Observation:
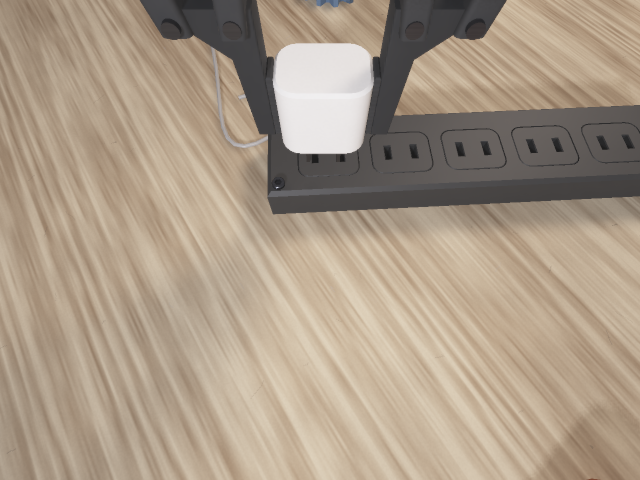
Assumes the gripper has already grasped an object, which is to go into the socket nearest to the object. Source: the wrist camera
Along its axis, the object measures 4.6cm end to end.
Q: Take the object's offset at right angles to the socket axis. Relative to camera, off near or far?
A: Near

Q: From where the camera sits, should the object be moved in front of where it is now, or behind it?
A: behind

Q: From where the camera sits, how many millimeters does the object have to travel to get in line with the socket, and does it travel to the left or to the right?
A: 2 mm, to the right
